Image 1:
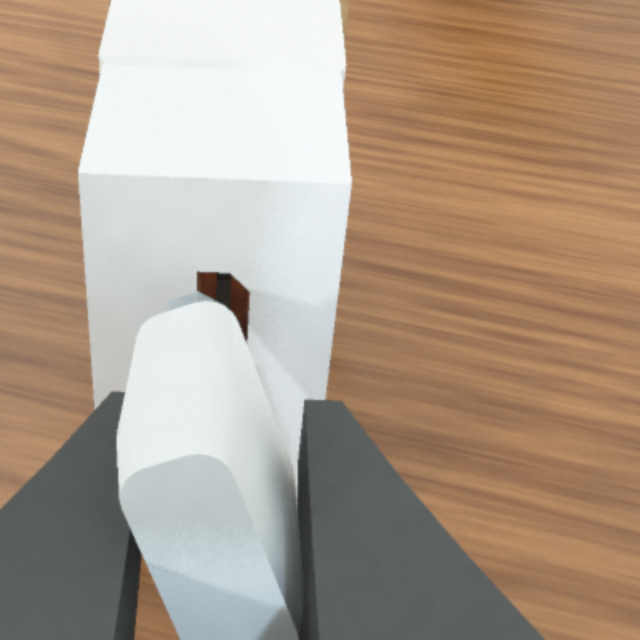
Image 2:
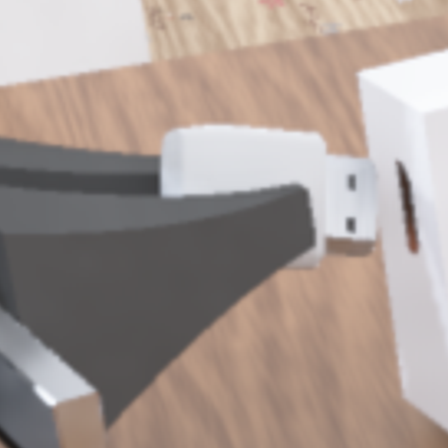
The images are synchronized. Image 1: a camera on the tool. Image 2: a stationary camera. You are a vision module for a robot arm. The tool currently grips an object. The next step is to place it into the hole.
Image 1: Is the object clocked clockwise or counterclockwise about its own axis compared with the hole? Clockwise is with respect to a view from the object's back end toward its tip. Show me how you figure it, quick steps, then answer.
Across its tip, its midline runs from (196, 367) to (243, 352)
Matched to the hole, that would run from (194, 359) to (244, 360)
So it's rolled about 21° counterclockwise
Answer: counterclockwise
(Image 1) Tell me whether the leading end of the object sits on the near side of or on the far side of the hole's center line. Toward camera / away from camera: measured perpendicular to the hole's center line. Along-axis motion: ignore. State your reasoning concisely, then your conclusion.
Image 1: tip at (219, 359), hole at (222, 330)
Image 2: tip at (371, 207), hole at (408, 209)
Let g be the gap along the axis, d the offset away from image 1's camera, and s the offset to the right in image 1
s ≈ -0.1 mm
In image 1 it looks 2.7 mm out along the axis: 0.69 g + 0.72 d = 2.7
In image 2 it looks -1.6 mm across the axis (down is positive): 0.93 d + 0.37 s = -1.6
Solving: g = 5.7 mm, d = -1.7 mm
Answer: near side
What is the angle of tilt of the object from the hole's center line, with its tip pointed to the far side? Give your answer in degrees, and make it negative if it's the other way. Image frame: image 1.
19
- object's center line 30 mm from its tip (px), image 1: (211, 566)
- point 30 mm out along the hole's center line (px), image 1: (208, 613)
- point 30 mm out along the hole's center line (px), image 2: (214, 260)
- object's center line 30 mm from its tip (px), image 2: (175, 191)
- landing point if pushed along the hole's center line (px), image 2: (406, 198)
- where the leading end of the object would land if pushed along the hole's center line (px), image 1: (221, 317)
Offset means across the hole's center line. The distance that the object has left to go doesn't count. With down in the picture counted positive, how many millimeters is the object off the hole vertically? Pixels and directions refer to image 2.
-1.6 mm
